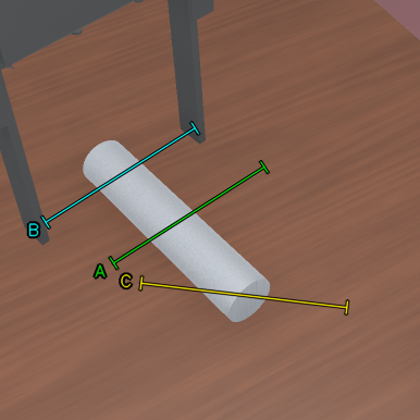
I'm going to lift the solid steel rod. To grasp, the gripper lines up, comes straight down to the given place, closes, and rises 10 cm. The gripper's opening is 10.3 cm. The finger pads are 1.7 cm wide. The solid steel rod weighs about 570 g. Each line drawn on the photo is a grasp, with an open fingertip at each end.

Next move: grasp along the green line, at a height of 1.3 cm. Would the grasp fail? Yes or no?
No
